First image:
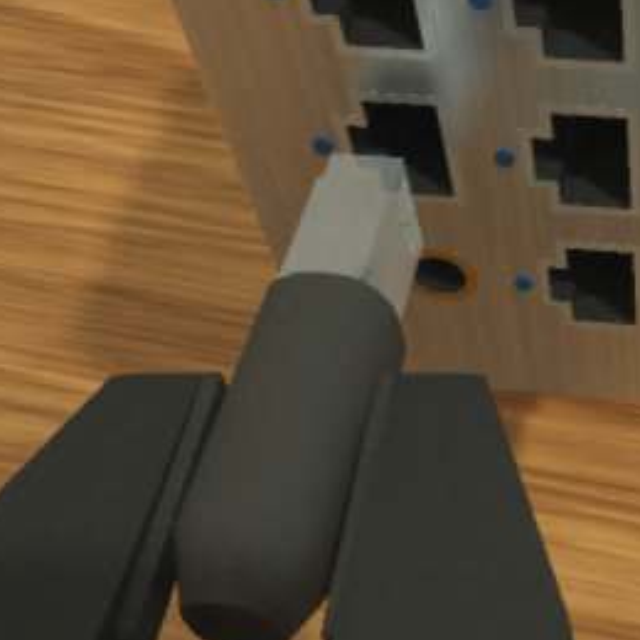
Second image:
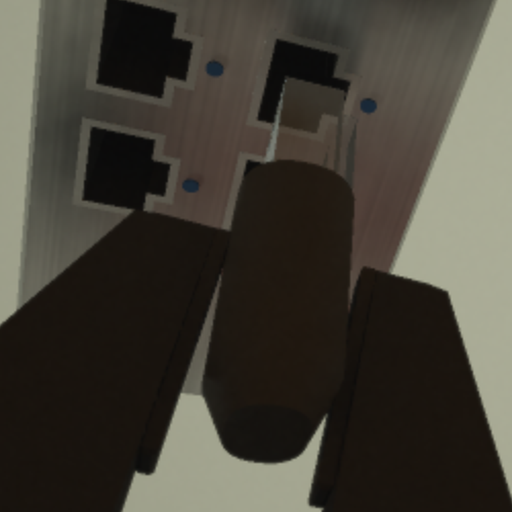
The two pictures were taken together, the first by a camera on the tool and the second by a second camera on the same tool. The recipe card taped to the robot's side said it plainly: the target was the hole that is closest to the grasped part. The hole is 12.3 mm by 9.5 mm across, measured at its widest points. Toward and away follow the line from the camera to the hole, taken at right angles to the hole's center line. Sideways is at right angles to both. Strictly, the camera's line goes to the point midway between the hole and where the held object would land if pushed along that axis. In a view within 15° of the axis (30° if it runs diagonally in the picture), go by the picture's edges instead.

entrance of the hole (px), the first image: (409,150)
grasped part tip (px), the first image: (380,198)
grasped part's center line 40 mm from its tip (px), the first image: (251,574)
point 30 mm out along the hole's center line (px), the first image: (327,398)
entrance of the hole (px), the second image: (297,87)
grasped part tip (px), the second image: (305,121)
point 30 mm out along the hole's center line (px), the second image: (273,261)
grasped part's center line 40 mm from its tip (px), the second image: (271,393)
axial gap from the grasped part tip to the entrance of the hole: 6.5 mm
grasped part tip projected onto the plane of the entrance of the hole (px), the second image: (308,89)
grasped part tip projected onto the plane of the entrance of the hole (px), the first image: (396,150)
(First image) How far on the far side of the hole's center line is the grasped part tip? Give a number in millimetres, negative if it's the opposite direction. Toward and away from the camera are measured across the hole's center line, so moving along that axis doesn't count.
0.7
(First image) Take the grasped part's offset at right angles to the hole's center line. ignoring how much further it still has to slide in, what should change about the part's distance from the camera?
make it closer
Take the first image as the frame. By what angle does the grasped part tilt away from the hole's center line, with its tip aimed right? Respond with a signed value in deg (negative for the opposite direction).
0
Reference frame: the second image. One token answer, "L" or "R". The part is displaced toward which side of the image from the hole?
R
